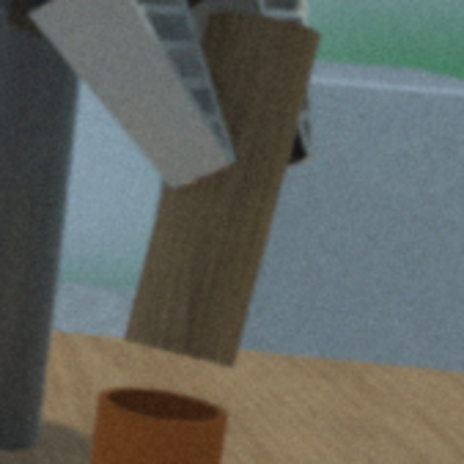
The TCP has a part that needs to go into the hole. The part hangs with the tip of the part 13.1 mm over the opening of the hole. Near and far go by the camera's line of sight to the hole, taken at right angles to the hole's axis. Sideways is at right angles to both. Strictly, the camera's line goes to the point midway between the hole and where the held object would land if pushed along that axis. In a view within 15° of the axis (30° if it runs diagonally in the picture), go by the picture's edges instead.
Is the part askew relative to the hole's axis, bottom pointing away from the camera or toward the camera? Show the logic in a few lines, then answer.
If it were straight, the part would be seen about 77° from end-on
It's seen about 90° from end-on
Its top leans 90 - 77 = 13° away from the camera, so its bottom points toward the camera
Answer: toward

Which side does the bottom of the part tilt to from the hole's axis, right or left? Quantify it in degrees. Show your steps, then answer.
Bottom at (177, 354)
50 mm back along its center line: (231, 148)
If it were straight, that would be at (208, 143)
The difference has a component of 24.6 px right
At about 4.61 px/mm, that's 24.6 / 4.61 = 5.3 mm
Its top leans asin(5.3 / 50) = 6° that way, so its bottom points left
Answer: left, 6 degrees
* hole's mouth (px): (162, 405)
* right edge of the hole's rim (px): (219, 414)
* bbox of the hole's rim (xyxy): [107, 389, 219, 421]
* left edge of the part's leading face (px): (123, 339)
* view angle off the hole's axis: 76 degrees
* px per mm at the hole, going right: 4.5
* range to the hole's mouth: 42.0 cm
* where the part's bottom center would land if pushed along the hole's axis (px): (170, 407)
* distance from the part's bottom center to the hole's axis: 2.2 mm
